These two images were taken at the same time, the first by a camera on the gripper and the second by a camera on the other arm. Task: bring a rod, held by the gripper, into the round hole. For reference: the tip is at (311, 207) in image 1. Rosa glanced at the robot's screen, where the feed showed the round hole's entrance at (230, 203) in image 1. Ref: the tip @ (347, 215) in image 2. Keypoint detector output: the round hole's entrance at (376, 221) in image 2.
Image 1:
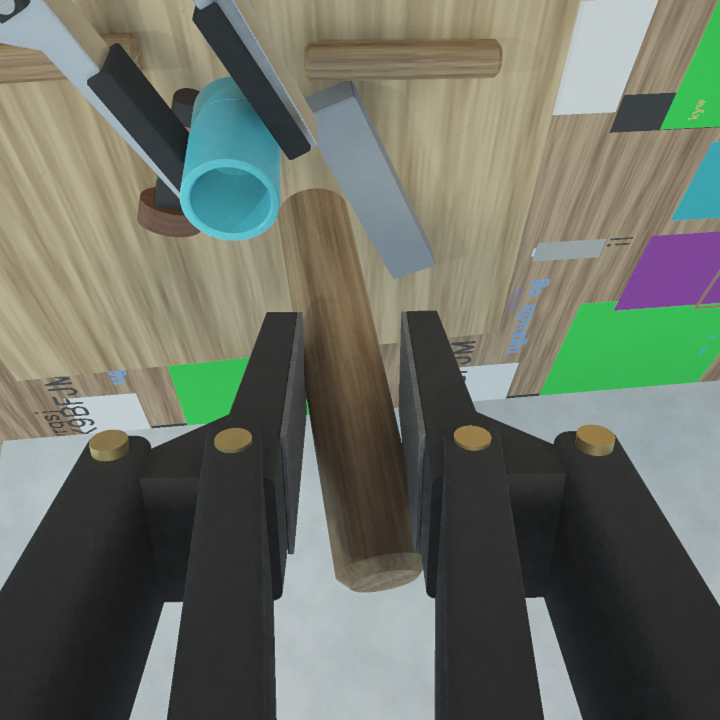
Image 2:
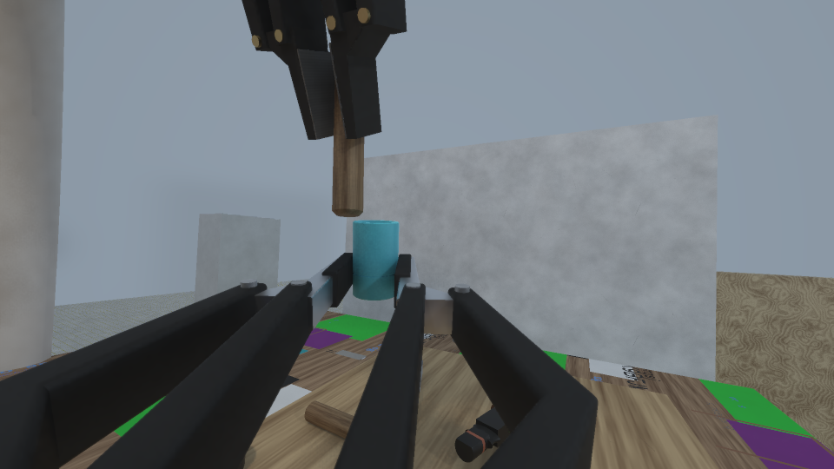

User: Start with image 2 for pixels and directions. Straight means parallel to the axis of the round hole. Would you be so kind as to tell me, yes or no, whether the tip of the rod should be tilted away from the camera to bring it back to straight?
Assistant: Yes

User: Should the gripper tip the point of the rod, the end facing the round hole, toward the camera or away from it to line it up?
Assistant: Away from it

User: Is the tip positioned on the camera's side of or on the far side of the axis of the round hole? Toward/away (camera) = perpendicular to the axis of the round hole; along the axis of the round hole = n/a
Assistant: Far side

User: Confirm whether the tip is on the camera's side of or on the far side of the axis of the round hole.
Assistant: Far side
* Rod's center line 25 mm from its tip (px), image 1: (329, 301)
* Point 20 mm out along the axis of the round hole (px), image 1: (225, 266)
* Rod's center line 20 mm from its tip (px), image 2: (348, 175)
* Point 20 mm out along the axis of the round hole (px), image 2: (376, 177)
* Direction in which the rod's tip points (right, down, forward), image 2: [0.00, 1.00, -0.09]
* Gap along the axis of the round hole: 2 mm
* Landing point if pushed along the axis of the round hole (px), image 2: (347, 219)
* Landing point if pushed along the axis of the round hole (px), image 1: (311, 201)
